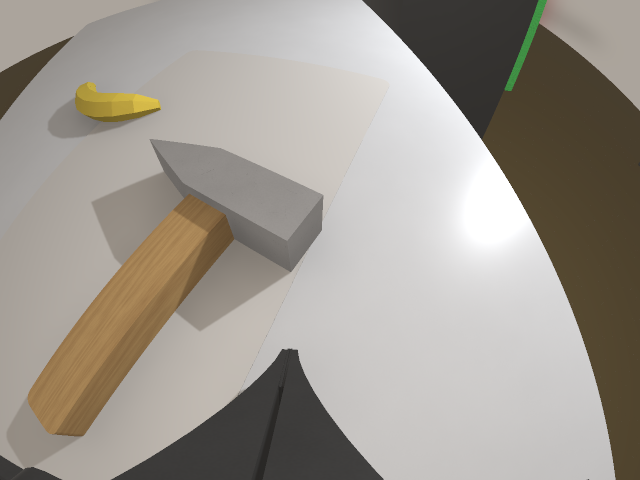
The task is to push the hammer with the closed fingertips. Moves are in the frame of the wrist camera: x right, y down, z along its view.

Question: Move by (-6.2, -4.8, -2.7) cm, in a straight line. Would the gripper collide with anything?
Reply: No.
